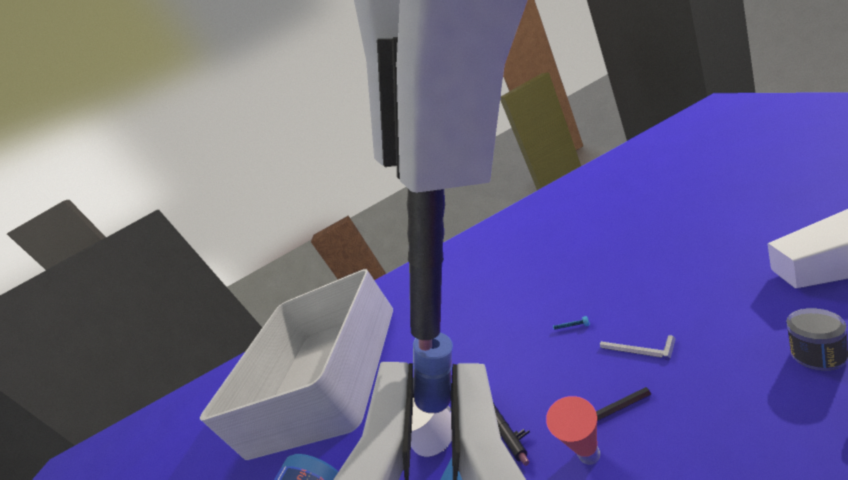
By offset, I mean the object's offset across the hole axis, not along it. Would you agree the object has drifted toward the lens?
Yes
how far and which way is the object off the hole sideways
2.3 mm left
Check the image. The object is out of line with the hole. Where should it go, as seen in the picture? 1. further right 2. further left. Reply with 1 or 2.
1
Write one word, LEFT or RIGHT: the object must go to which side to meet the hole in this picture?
RIGHT
